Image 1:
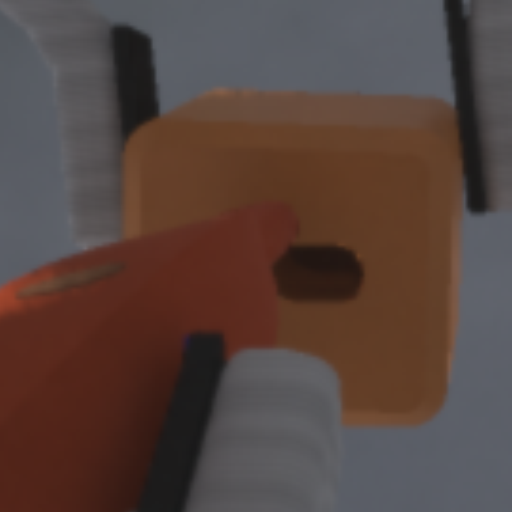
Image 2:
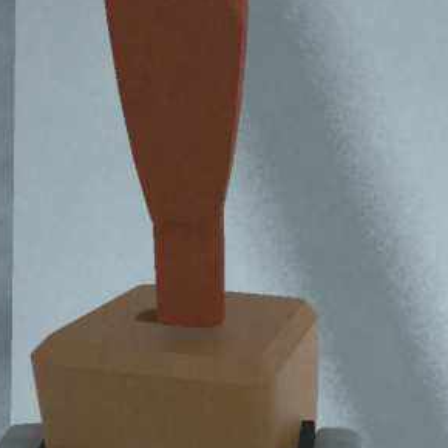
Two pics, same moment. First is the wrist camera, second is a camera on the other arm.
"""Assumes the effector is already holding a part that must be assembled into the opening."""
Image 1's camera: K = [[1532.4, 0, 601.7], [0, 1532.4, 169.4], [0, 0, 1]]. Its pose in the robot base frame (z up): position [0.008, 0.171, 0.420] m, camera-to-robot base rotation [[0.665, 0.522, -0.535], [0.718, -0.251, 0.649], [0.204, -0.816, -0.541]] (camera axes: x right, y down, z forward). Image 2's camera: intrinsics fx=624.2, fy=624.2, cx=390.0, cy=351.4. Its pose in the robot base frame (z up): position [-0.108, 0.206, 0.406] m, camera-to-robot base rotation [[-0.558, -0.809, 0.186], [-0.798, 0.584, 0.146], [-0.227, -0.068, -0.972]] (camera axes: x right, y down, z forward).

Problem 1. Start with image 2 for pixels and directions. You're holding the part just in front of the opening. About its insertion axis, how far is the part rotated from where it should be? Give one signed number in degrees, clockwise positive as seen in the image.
-16°
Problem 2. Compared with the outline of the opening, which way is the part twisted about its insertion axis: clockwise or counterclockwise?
It's twisted counterclockwise.
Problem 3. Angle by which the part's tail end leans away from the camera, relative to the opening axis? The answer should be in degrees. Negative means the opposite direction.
-1
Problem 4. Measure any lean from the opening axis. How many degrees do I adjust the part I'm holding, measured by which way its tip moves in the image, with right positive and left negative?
2°
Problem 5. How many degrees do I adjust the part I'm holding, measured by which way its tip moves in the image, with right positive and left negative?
2°
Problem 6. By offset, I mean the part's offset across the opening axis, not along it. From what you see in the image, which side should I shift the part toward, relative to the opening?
The left
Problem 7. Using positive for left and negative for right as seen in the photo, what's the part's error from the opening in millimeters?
-2.6 mm
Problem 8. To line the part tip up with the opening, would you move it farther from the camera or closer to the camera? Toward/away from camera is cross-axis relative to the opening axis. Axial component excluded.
farther
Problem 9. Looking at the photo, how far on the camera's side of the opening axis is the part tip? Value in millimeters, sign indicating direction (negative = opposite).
5.7
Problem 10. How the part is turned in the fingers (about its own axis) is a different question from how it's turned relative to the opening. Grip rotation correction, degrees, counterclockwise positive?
-16°
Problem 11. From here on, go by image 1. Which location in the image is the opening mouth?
(315, 273)
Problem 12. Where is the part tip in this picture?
(256, 229)
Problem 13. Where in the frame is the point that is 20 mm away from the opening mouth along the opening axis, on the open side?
(278, 334)
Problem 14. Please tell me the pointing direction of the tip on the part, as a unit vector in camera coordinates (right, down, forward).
[-0.01, -0.15, 0.99]
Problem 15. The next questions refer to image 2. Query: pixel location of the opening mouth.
(168, 316)
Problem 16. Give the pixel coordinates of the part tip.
(191, 320)
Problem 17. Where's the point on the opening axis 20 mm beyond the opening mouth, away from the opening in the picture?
(154, 148)
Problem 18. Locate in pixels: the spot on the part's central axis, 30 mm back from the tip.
(183, 35)
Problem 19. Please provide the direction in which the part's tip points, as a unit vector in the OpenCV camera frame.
[-0.10, 0.92, 0.39]
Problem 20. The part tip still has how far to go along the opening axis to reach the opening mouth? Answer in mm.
1.3 mm
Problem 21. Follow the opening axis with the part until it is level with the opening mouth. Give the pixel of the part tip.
(192, 331)
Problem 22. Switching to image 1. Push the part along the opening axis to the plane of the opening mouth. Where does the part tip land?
(258, 226)
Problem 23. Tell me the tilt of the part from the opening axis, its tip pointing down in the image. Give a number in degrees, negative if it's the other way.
0
